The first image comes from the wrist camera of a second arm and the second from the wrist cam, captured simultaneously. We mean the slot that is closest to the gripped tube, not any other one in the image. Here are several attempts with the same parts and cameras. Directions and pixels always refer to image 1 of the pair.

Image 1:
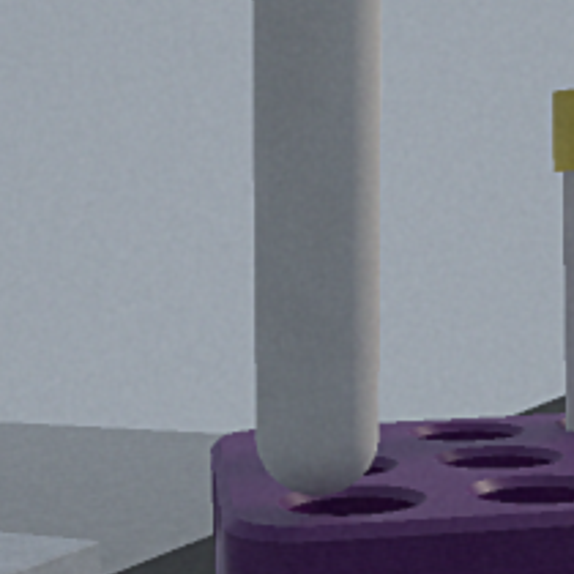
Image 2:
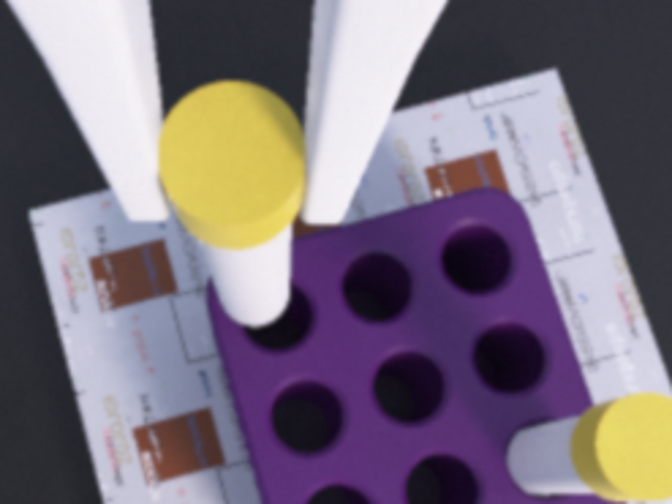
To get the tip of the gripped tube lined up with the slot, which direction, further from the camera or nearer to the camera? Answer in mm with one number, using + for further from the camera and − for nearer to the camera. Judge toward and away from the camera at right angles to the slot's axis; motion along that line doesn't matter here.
4.8

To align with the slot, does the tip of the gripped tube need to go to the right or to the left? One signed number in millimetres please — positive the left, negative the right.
-4.8

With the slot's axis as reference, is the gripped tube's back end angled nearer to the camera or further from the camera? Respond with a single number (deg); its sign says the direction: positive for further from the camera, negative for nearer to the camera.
-2
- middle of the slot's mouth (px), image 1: (352, 499)

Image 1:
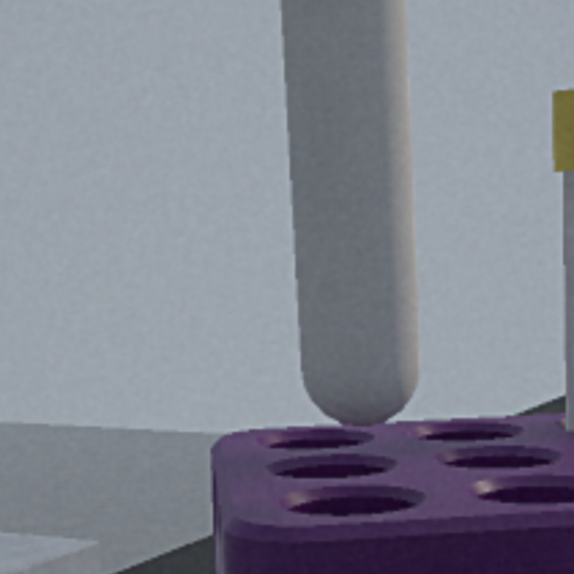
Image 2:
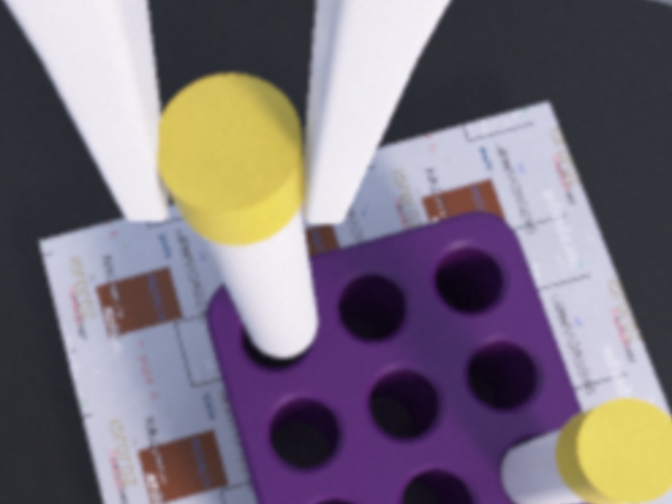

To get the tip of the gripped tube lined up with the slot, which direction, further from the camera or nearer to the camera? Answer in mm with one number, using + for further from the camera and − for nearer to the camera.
-2.1

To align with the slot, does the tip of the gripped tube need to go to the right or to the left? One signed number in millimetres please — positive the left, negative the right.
2.0

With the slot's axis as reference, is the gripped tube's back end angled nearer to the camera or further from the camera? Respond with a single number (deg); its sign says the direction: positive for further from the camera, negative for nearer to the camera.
-5
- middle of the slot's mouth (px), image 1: (352, 499)

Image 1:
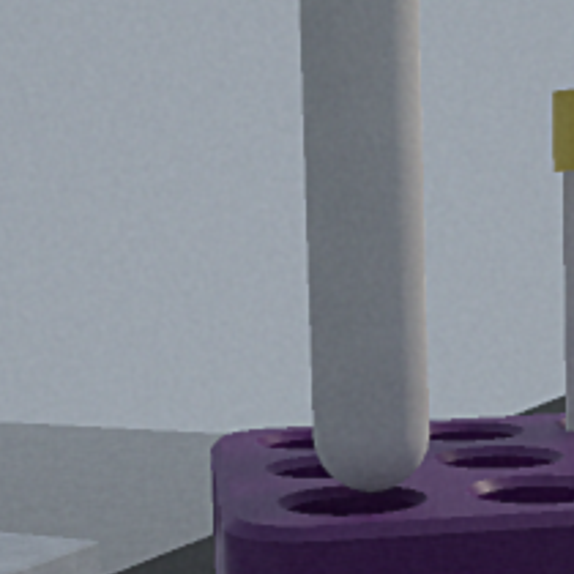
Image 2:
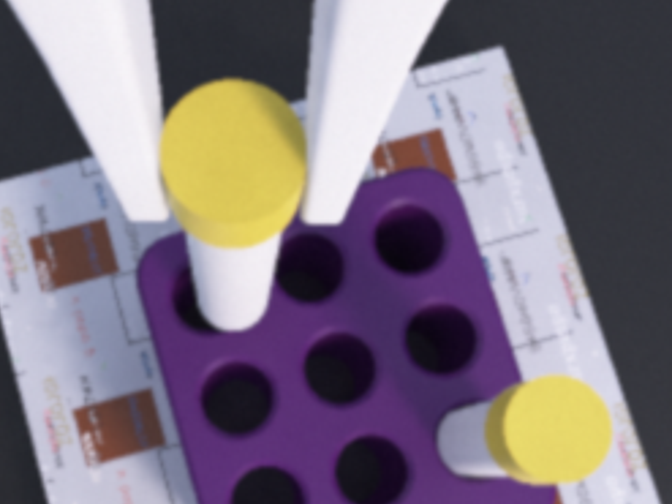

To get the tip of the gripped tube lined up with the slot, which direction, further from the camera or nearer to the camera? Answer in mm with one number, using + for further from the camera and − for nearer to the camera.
-6.1

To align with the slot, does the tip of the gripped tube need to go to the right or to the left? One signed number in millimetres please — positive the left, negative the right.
3.0

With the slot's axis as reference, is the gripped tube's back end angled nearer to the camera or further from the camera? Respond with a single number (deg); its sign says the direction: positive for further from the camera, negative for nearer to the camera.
1
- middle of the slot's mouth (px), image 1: (352, 499)

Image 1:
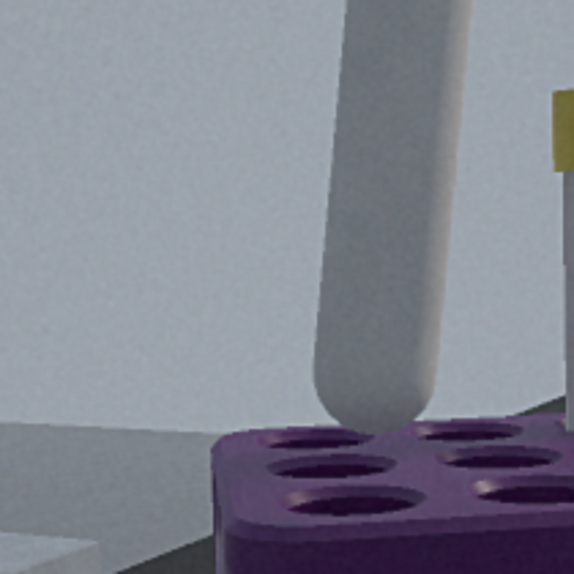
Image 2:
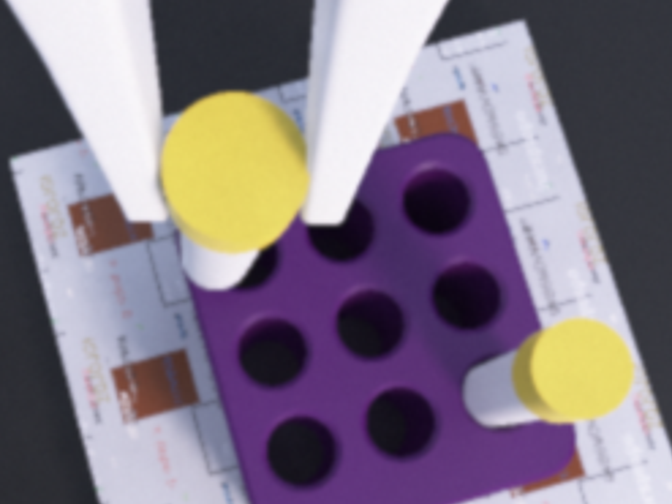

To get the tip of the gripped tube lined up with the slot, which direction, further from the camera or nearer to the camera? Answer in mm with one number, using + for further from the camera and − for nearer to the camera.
7.9

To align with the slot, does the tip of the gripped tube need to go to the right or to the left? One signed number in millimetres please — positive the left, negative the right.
2.6

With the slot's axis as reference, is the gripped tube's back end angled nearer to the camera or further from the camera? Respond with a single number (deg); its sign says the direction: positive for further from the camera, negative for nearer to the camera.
3
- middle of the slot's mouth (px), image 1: (352, 499)
